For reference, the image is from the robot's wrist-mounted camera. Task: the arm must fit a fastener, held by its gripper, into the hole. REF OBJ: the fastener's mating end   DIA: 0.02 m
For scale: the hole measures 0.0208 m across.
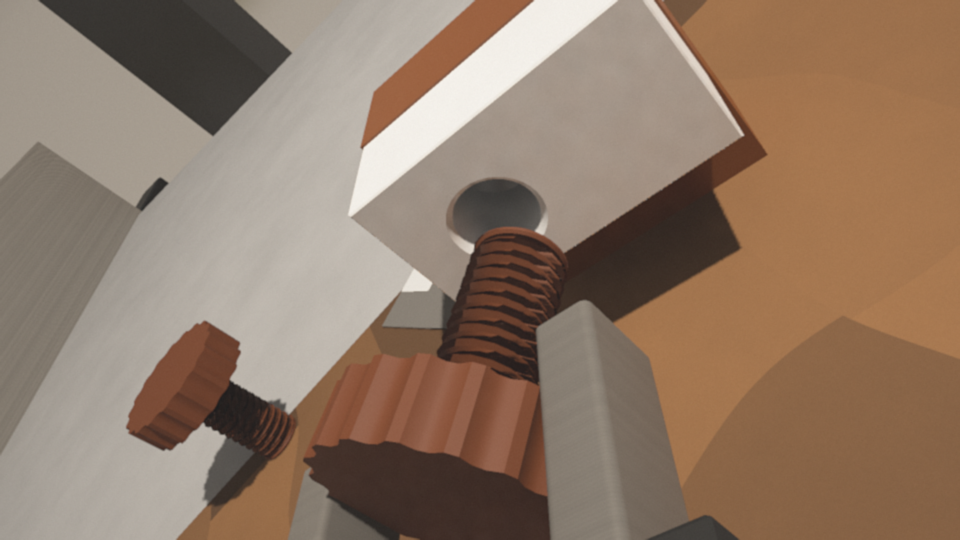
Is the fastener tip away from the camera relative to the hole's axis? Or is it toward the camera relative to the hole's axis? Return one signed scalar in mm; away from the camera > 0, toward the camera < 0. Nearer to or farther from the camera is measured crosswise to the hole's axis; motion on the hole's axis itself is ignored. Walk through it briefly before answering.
Tip at [521, 257], hole at [496, 220]
Gap along the axis ≈ 20.8 mm
Pushed straight in, it lands at [516, 199]
Its miss has a component of 19.8 px toward the camera
Scale that way ≈ 3.58 px/mm
Offset = 19.8 / 3.58 = 5.5 mm
So: -5.5

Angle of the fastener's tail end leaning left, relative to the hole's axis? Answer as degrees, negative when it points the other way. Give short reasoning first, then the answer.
Tip at [521, 257]
50 mm back along its center line: [451, 494]
If it were straight, that would be at [540, 470]
The difference has a component of 93.3 px left
At about 6.48 px/mm, that's 93.3 / 6.48 = 14.4 mm
Its tail end leans asin(14.4 / 50) = 17° that way, so its tip points right
So: 17

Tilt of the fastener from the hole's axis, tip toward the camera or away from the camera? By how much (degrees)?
toward, 12°
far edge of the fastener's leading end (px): [525, 284]
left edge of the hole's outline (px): [452, 223]
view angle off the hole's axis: 36°
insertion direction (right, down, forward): [-0.01, -0.64, 0.77]
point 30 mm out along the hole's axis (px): [501, 309]
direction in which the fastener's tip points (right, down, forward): [0.26, -0.77, 0.59]
